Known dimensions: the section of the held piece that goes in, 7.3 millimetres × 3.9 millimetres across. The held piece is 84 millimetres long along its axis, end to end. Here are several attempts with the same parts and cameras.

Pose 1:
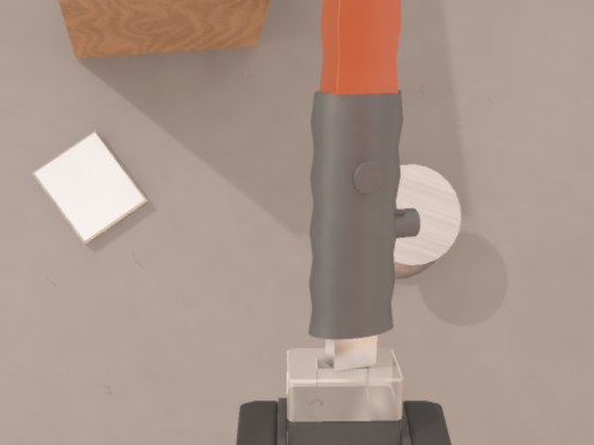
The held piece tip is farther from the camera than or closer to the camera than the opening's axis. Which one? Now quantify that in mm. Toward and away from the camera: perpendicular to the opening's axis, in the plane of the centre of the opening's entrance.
closer, 1 mm

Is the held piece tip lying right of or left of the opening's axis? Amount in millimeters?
right, 1 mm
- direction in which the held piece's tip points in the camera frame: [0.00, 0.93, 0.36]

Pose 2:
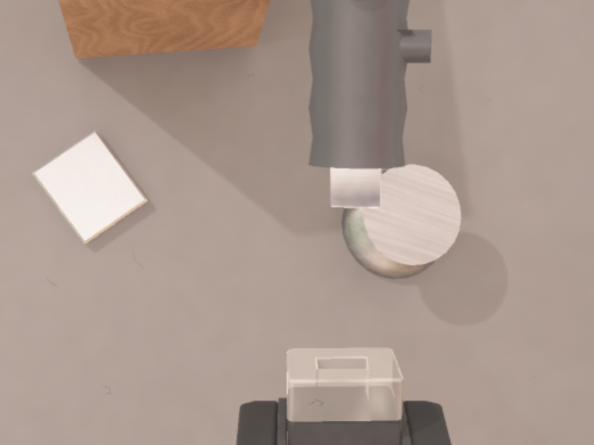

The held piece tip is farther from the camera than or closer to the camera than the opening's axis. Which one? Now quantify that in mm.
closer, 3 mm

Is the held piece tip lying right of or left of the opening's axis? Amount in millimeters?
right, 2 mm
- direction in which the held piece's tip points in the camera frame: [0.00, 0.95, 0.32]

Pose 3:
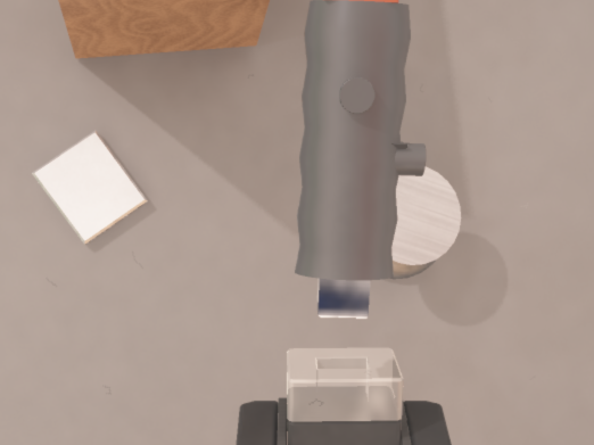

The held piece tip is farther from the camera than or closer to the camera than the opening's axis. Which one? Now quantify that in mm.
closer, 11 mm

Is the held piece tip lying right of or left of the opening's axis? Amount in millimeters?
0 mm
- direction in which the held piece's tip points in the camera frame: [-0.04, 0.96, 0.28]
